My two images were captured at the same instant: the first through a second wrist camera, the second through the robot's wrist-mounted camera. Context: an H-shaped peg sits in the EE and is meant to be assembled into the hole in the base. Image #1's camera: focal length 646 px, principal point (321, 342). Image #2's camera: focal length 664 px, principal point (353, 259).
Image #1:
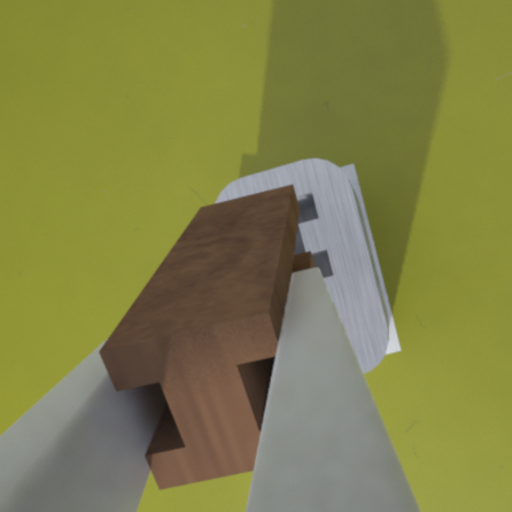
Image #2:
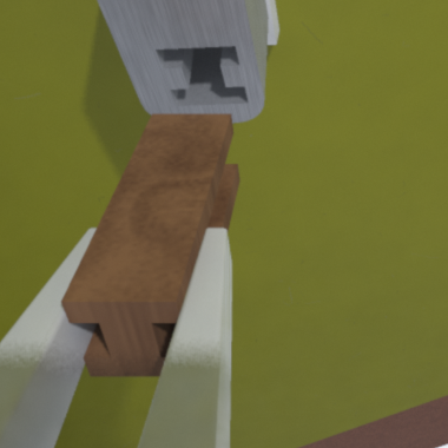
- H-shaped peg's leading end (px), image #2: (197, 148)
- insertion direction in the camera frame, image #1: [0.11, -0.13, 0.99]
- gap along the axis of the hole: 26.4 mm
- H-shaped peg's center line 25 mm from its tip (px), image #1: (248, 279)
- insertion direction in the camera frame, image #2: [-0.03, -0.86, 0.51]
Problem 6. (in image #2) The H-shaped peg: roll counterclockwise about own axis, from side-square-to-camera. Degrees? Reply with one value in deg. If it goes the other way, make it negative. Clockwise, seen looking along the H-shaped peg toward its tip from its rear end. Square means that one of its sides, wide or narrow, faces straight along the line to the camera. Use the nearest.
24
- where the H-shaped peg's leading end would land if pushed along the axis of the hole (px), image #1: (280, 244)
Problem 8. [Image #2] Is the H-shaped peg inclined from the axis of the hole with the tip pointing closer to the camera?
no
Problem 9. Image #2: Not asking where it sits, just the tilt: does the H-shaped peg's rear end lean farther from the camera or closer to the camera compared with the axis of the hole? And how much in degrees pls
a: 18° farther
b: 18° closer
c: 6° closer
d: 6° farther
b
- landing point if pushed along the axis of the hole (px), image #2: (205, 78)
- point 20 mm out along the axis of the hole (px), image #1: (267, 243)
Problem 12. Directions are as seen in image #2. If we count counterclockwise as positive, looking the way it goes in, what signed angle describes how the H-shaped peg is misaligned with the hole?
-2°
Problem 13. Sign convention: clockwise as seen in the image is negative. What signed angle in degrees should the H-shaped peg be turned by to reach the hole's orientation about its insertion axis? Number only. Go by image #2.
2
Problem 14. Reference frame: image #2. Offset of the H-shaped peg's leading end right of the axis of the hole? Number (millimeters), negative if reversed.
0.5
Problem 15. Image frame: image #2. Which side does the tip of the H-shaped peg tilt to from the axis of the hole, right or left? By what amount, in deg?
7° right
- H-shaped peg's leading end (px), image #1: (260, 241)
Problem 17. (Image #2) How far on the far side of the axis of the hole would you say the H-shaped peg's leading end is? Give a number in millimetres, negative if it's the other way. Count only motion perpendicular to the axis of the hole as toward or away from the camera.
0.2
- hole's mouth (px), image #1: (282, 245)
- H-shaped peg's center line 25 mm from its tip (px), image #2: (179, 201)
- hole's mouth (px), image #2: (204, 77)
